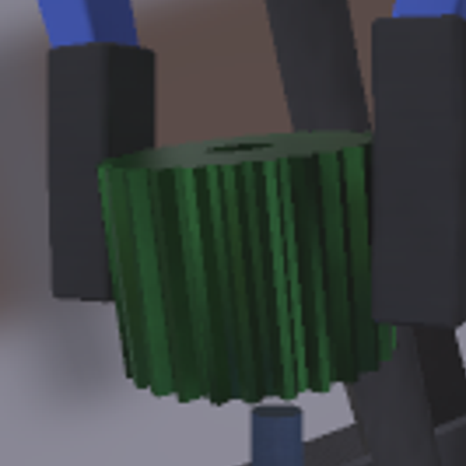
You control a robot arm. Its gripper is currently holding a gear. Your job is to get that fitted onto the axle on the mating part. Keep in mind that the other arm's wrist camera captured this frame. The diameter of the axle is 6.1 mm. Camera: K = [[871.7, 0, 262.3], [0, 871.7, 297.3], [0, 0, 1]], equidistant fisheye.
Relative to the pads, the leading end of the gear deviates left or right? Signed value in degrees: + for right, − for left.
+2
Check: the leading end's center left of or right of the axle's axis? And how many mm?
2.0 mm left
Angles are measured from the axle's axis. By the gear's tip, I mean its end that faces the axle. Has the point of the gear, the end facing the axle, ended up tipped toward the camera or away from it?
Away from it
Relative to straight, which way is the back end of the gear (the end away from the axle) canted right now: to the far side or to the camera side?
Camera side
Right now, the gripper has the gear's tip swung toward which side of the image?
Right
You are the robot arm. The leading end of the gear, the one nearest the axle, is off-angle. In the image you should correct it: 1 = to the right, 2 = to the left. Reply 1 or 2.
2
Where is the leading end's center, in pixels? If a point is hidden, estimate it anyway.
(259,351)
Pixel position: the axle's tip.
(276,410)
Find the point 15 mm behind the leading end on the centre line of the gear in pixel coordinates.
(246,222)
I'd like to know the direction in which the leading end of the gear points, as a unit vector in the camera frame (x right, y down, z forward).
[0.09, 0.96, 0.27]
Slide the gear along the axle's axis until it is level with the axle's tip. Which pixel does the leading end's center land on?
(259,410)
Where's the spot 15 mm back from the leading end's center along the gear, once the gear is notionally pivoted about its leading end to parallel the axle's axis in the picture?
(260,219)
